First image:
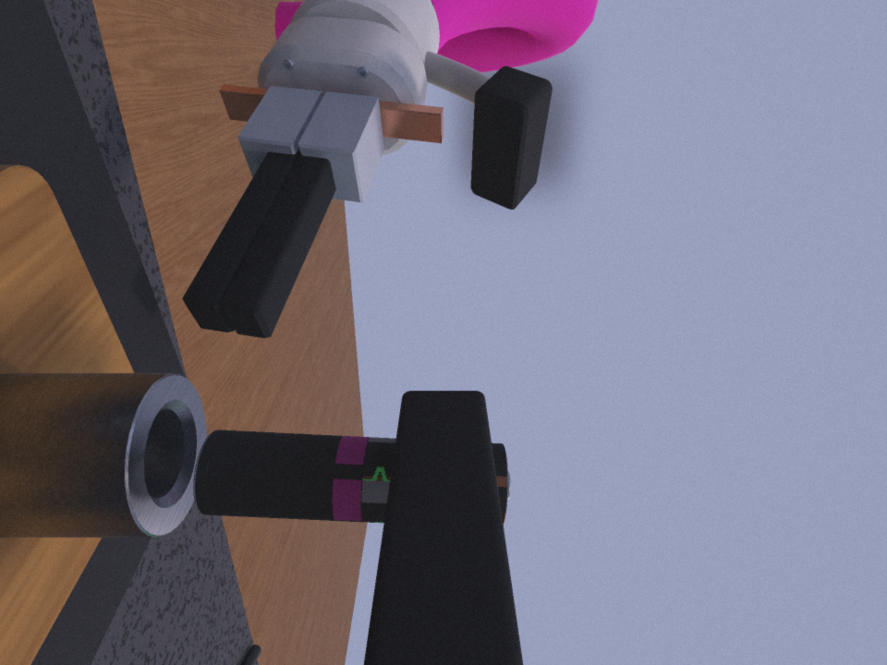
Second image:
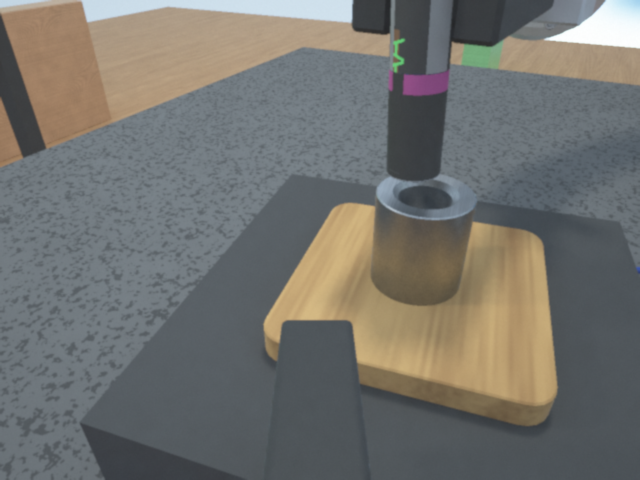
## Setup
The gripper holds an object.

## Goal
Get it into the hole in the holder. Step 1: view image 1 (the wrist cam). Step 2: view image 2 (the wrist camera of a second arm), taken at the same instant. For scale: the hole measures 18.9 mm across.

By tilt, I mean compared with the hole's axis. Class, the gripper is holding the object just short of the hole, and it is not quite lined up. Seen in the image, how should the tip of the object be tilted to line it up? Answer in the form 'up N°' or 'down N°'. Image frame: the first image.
down 3°

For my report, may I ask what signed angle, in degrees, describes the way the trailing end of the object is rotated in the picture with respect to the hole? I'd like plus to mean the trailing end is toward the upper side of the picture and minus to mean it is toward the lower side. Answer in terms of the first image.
-3°

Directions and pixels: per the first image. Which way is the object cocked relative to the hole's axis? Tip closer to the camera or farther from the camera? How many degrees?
2 deg closer

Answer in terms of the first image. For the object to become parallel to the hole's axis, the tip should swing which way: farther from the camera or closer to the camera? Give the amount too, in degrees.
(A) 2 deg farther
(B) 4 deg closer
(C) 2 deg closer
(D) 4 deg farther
A

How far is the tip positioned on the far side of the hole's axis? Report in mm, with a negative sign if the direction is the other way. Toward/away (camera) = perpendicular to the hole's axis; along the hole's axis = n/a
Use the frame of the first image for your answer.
3.6

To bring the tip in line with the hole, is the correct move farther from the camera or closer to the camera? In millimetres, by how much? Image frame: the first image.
3.6 mm closer
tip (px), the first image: (210, 471)
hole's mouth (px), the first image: (172, 452)
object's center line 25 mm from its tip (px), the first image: (323, 476)
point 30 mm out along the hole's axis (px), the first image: (311, 452)
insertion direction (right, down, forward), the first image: [-1.00, 0.00, 0.00]
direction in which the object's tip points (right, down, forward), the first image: [-1.00, -0.05, -0.02]
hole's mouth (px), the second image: (425, 193)
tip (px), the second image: (413, 171)
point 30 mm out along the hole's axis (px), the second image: (437, 108)
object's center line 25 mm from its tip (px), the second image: (417, 99)
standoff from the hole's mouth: 7.0 mm
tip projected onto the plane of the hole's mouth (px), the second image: (410, 189)
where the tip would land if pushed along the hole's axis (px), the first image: (178, 471)

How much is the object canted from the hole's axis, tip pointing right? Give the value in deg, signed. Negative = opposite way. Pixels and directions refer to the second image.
3

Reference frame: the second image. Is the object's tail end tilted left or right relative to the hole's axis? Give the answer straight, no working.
left

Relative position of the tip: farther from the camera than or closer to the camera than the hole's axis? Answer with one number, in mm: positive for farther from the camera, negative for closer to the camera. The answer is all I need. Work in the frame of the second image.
1.3
